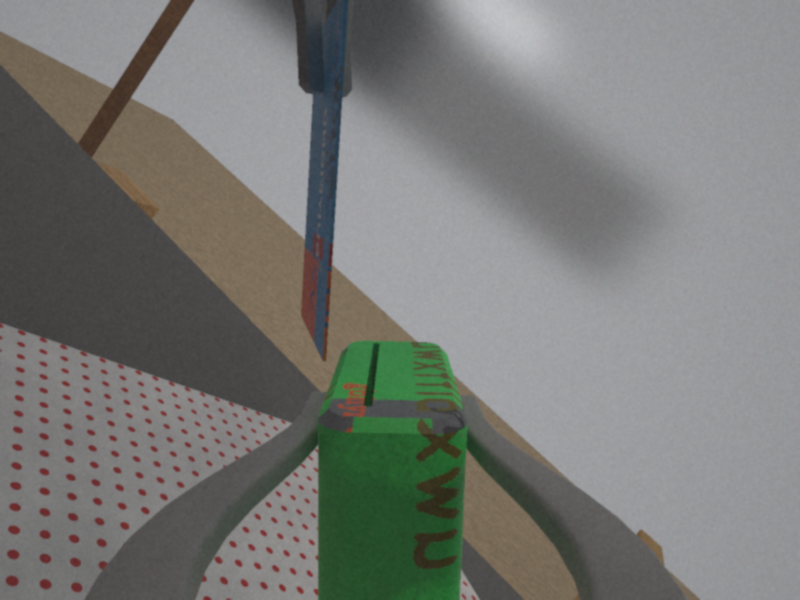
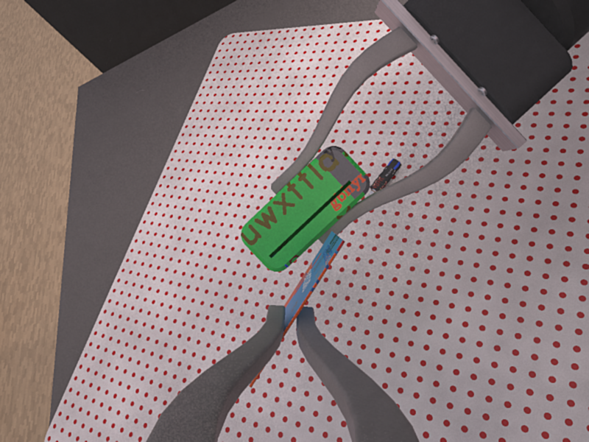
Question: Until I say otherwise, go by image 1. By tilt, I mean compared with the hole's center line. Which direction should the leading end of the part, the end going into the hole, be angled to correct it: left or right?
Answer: right
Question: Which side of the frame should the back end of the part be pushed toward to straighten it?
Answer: Left
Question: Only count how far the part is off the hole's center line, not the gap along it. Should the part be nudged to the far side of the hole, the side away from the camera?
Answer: No
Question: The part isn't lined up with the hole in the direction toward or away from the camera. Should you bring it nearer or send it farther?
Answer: Nearer
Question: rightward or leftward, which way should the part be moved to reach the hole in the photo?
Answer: rightward
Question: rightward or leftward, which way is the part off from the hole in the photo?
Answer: leftward
